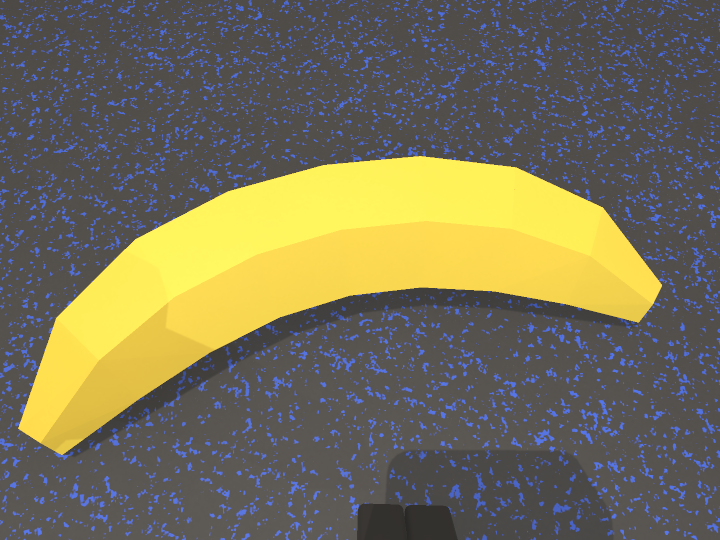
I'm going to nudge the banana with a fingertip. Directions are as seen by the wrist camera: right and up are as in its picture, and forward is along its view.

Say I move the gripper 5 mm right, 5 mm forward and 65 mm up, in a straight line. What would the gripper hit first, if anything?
Nothing
